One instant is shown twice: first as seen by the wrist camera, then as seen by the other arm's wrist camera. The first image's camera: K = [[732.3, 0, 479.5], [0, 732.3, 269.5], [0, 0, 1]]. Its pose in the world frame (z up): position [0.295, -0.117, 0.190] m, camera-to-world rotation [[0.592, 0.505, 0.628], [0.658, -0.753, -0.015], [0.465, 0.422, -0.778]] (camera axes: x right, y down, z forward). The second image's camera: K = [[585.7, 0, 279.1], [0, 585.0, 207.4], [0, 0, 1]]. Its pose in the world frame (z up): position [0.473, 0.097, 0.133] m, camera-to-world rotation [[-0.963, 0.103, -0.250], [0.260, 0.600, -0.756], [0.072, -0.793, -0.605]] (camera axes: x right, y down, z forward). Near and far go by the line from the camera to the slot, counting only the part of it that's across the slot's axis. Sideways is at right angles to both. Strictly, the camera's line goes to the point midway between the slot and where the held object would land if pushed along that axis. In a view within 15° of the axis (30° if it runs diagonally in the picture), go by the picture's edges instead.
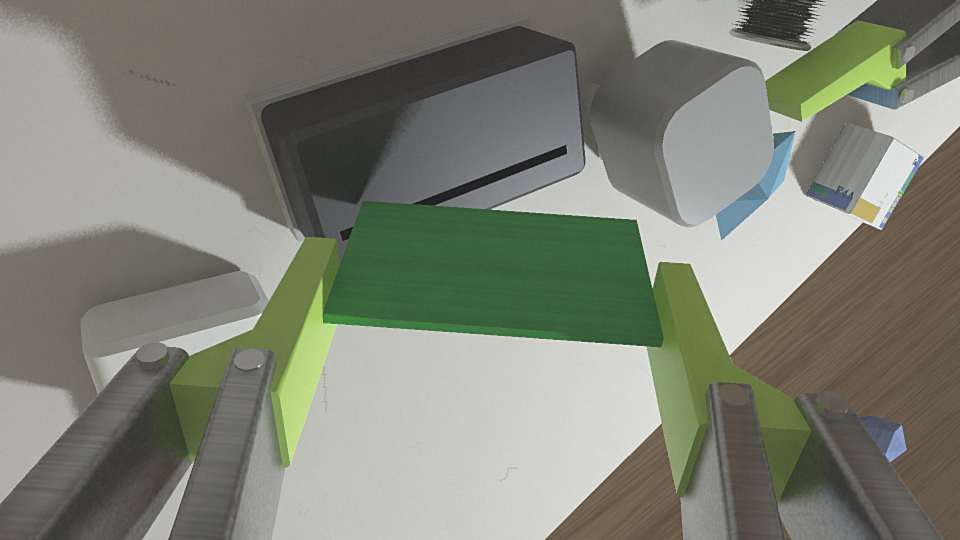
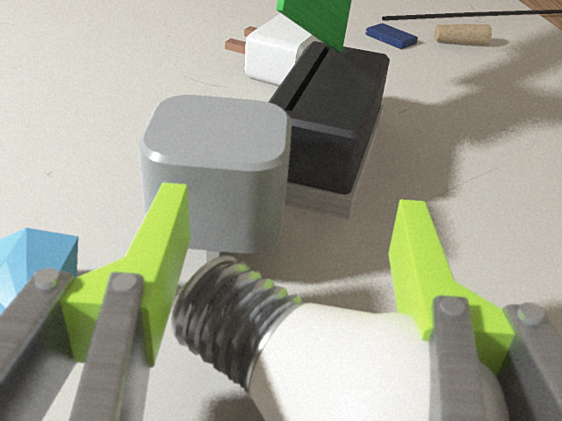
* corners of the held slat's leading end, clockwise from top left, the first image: [364, 200], [635, 219], [633, 227], [364, 209]
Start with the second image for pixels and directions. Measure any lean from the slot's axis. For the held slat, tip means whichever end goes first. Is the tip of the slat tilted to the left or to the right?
The tip is tilted to the left.
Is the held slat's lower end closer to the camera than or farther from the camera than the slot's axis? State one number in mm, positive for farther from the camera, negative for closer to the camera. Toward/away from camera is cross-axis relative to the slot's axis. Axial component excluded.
-1.5
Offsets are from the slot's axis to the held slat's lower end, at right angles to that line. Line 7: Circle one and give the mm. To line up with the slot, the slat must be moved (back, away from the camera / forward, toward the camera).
Back, away from the camera, 1.5 mm
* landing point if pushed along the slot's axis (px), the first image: [465, 189]
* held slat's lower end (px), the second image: [313, 34]
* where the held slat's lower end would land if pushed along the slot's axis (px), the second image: [308, 76]
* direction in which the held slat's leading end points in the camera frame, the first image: [0.05, -0.59, 0.81]
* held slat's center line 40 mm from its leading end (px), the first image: [492, 324]
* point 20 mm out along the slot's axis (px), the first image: [498, 219]
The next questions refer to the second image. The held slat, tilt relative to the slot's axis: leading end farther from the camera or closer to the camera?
closer
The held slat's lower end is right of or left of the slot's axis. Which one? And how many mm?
left, 0.6 mm
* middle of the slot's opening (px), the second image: [310, 75]
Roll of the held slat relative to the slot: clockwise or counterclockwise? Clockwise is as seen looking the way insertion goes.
clockwise
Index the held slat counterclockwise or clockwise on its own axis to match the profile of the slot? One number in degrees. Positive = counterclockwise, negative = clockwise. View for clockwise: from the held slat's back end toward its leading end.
+11
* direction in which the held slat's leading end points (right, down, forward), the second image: [-0.17, 0.98, 0.10]
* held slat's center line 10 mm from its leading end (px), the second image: [318, 7]
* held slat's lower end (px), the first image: [499, 214]
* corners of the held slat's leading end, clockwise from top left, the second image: [276, 10], [282, 10], [341, 52], [336, 52]
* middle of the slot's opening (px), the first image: [460, 190]
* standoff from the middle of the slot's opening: 17.3 mm
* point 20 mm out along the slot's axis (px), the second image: [315, 25]
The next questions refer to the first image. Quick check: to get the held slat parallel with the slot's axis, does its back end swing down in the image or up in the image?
up
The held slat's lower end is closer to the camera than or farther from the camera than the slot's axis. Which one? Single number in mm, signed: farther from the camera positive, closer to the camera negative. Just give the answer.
+1.2
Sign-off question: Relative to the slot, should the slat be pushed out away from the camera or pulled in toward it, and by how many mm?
In toward the camera, 1.2 mm
